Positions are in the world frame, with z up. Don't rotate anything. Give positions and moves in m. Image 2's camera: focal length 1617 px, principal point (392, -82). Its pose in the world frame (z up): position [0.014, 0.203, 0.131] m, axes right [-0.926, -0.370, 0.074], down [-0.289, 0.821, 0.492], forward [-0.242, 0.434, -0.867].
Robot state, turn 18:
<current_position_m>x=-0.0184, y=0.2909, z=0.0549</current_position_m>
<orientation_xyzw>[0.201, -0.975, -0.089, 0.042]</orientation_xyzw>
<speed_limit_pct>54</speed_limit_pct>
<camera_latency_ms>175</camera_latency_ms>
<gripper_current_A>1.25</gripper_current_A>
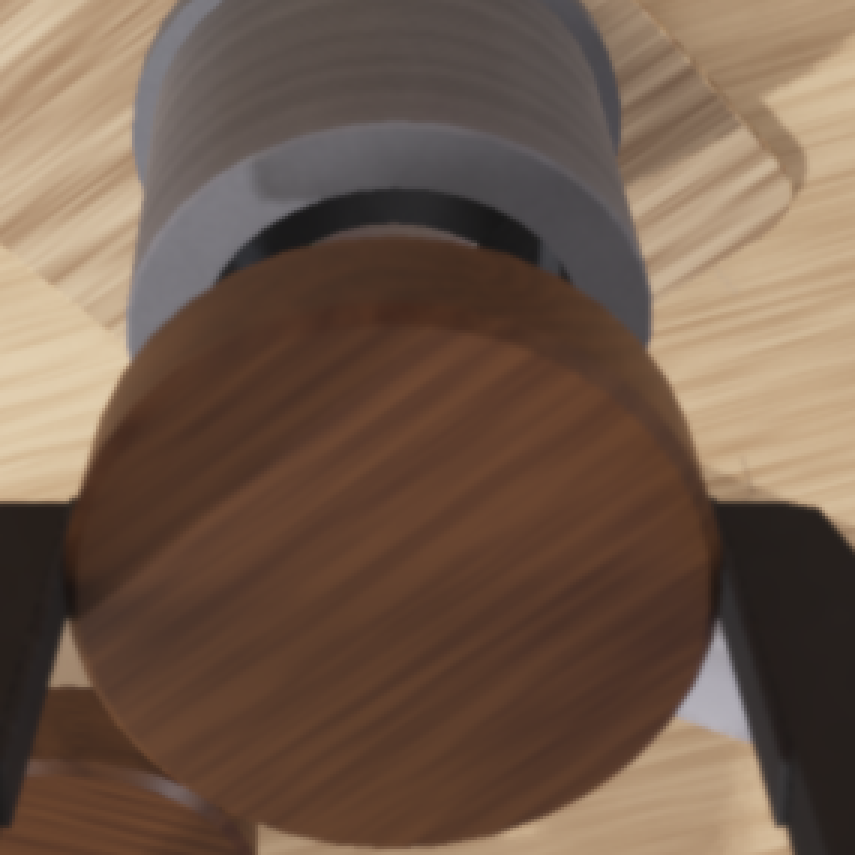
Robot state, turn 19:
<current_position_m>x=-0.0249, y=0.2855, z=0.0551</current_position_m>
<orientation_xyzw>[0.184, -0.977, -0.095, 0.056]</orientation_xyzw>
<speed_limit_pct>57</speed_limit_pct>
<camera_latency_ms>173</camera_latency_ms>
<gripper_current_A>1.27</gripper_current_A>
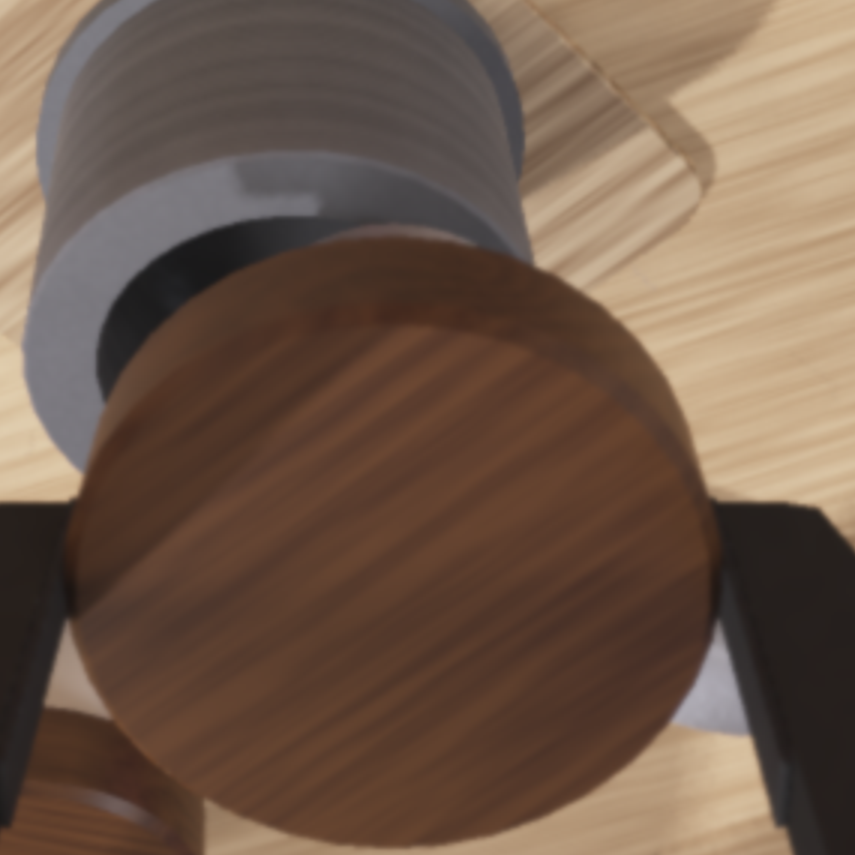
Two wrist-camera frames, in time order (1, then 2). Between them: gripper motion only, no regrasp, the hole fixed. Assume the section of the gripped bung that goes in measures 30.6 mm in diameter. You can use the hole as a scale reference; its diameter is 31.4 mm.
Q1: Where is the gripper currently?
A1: x=-0.0249, y=0.2855, z=0.0551
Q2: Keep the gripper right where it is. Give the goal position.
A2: x=-0.0249, y=0.2855, z=0.0551
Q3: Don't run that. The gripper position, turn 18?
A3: x=-0.0184, y=0.2909, z=0.0549
